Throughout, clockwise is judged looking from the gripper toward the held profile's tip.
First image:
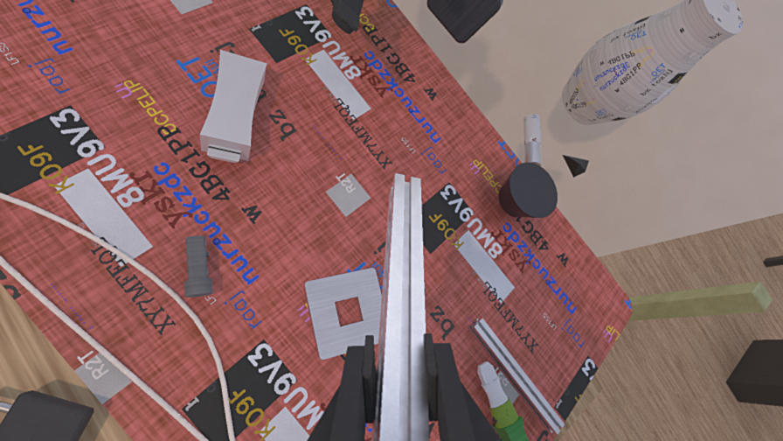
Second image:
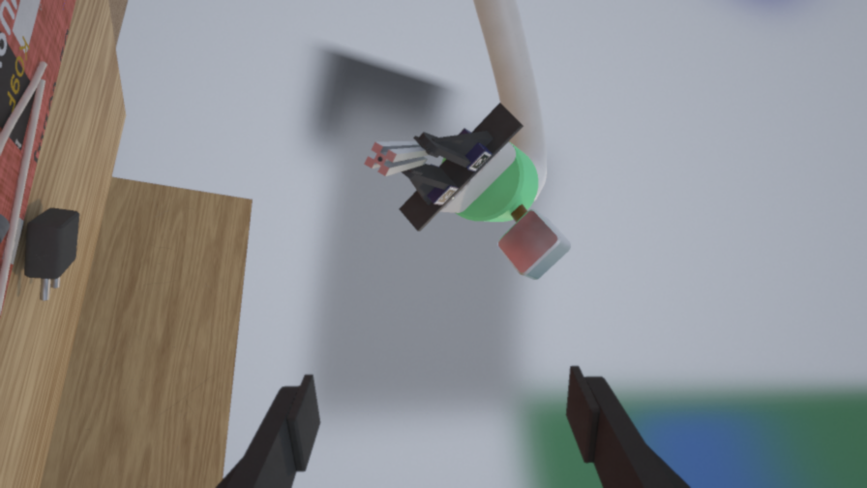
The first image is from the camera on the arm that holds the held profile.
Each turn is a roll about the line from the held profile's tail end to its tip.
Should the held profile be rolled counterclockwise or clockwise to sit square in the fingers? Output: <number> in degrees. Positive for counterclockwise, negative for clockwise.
15
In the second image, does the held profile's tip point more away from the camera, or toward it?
Toward
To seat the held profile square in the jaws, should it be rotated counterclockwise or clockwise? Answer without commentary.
Counterclockwise
